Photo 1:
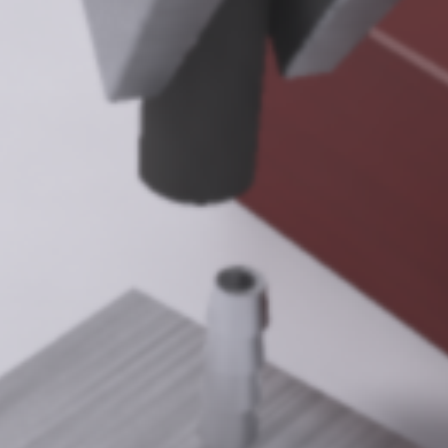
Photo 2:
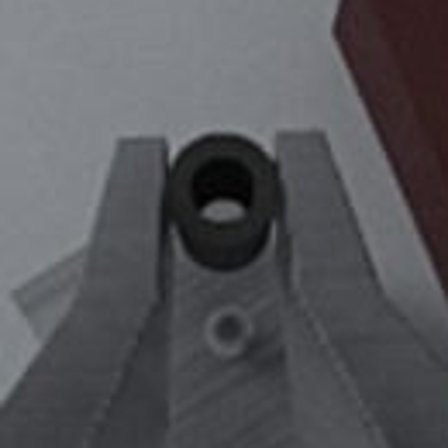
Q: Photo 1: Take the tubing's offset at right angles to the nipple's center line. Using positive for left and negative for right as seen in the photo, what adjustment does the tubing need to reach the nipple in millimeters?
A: -4.6 mm

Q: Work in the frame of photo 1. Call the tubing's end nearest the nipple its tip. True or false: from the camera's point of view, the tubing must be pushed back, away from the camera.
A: False

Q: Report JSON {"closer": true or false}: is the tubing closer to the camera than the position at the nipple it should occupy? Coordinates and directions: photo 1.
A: {"closer": false}
